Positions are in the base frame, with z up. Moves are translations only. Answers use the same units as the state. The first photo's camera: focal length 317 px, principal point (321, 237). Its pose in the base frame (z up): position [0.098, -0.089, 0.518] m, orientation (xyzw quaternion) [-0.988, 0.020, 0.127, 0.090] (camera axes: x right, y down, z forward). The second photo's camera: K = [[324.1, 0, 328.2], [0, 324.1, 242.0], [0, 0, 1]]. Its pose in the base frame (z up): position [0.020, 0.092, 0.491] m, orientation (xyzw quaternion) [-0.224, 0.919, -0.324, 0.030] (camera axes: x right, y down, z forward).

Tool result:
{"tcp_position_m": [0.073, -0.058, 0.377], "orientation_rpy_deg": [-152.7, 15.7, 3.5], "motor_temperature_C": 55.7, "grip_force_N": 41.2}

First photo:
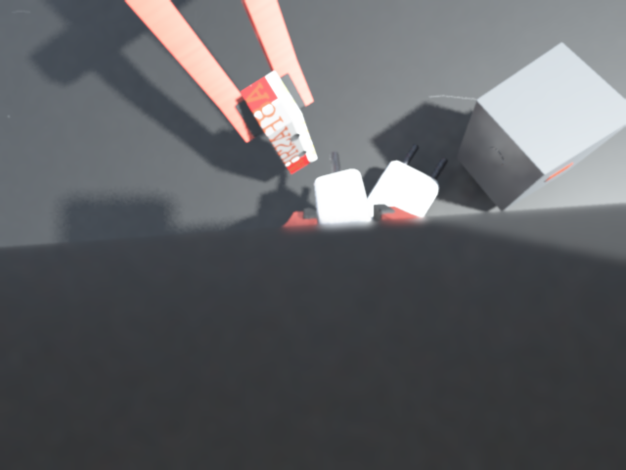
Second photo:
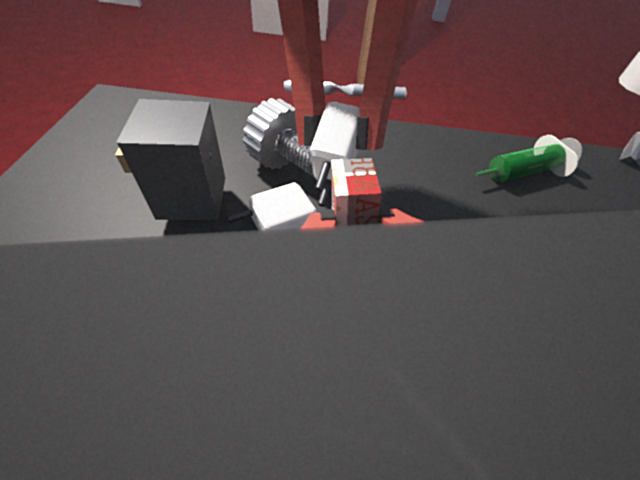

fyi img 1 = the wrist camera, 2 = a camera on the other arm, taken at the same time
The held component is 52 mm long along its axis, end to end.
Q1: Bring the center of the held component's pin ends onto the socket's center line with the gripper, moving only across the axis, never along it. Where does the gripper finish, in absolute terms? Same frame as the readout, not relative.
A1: [0.064, -0.064, 0.388]
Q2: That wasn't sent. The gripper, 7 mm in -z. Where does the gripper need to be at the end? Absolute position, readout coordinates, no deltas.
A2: [0.073, -0.058, 0.370]
